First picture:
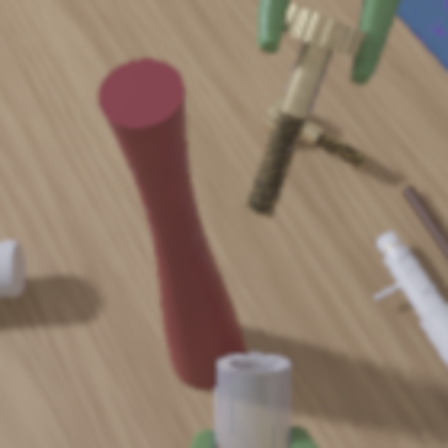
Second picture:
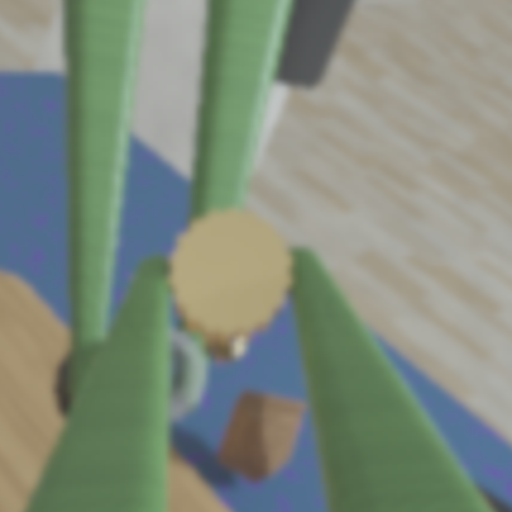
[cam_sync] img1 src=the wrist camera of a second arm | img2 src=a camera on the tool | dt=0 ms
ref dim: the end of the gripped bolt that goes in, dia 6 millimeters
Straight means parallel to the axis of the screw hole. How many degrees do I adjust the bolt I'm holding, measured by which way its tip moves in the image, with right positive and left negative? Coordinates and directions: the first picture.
19°

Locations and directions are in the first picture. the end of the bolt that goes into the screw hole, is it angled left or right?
left

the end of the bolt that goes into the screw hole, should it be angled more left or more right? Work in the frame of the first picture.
right

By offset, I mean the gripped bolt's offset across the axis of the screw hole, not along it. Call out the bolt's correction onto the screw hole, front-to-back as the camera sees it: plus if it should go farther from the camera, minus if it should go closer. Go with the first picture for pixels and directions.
+3 mm

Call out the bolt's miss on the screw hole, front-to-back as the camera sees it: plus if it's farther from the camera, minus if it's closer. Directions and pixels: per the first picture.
-3 mm

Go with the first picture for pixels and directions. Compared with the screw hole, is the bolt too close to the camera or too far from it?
Too close

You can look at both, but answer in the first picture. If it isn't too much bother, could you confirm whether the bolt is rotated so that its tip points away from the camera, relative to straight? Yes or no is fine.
Yes

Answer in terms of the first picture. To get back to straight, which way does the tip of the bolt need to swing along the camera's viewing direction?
Toward the camera
